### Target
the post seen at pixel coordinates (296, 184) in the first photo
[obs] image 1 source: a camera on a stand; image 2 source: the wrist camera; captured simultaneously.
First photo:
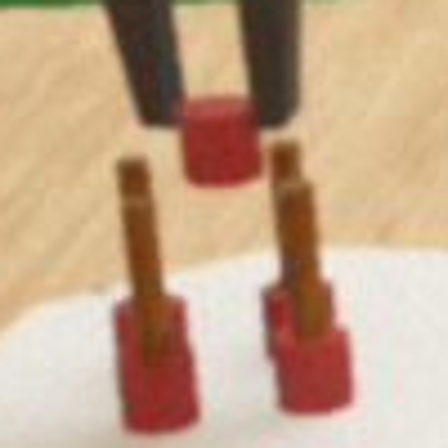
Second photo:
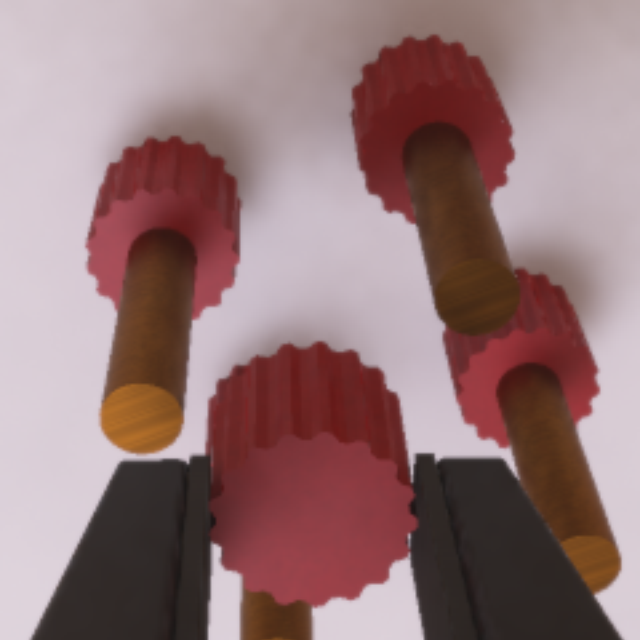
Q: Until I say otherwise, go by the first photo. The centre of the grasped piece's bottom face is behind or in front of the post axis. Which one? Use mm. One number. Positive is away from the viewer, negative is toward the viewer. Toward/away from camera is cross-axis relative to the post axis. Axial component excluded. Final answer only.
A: 4.9

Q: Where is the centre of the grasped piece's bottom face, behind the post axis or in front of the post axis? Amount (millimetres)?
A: Behind, 4.9 mm

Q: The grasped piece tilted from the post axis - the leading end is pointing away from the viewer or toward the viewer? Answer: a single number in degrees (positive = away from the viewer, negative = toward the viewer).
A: 2

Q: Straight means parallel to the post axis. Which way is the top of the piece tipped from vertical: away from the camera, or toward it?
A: toward

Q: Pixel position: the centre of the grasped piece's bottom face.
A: [224, 176]

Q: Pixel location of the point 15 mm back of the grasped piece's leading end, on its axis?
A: [217, 109]

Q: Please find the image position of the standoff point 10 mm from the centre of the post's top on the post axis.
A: [292, 139]

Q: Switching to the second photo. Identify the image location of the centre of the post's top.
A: [141, 419]

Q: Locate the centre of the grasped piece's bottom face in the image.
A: [308, 424]

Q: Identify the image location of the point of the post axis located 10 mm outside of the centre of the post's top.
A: [133, 481]

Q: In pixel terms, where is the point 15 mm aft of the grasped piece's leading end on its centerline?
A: [312, 516]

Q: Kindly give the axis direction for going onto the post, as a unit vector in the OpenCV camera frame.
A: [-0.04, -0.47, 0.88]

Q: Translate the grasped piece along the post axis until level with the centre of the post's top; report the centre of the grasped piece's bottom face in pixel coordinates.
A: [308, 414]

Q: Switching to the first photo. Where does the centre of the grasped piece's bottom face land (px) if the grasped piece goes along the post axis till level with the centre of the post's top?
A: [225, 184]
